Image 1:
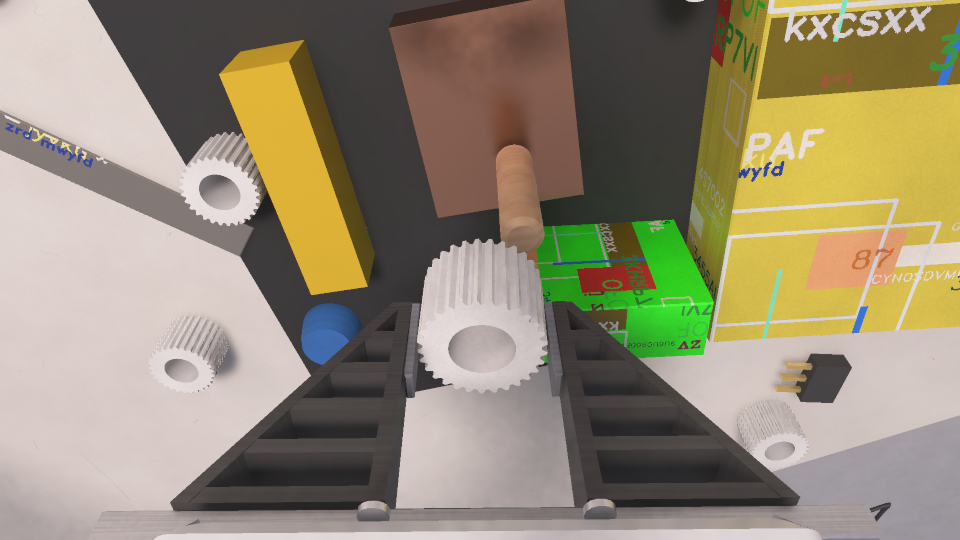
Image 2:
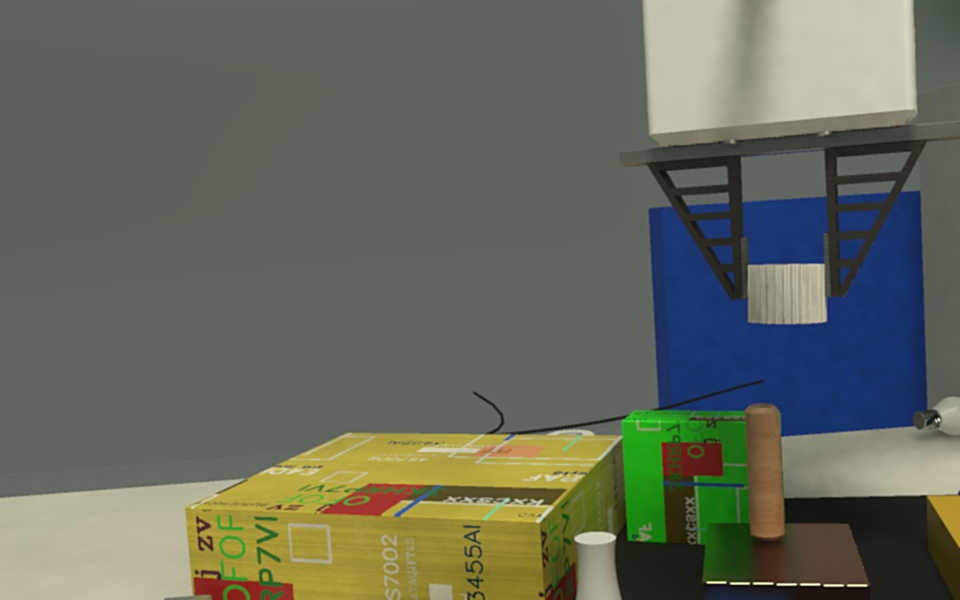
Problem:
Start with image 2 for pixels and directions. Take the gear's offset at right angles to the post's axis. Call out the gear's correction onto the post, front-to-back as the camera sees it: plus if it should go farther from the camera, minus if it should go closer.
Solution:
+10.3 mm
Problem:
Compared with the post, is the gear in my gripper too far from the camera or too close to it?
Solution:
It's too close to the camera.
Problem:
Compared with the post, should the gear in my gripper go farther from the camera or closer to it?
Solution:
It should go farther from the camera.
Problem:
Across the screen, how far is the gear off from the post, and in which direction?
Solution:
10.9 mm to the right
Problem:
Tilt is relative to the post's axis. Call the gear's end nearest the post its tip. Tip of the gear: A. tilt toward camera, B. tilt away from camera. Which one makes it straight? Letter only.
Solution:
B
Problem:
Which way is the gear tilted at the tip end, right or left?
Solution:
Left
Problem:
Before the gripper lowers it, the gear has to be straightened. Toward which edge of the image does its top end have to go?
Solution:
Left
